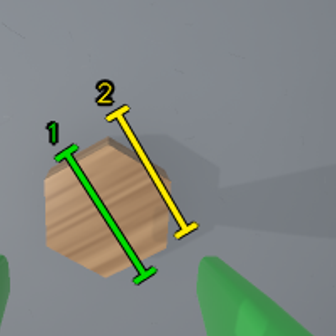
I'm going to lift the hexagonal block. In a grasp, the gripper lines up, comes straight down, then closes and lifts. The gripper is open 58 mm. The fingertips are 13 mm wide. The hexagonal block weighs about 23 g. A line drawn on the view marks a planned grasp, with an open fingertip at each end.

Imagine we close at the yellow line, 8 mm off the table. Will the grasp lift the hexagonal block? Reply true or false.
false
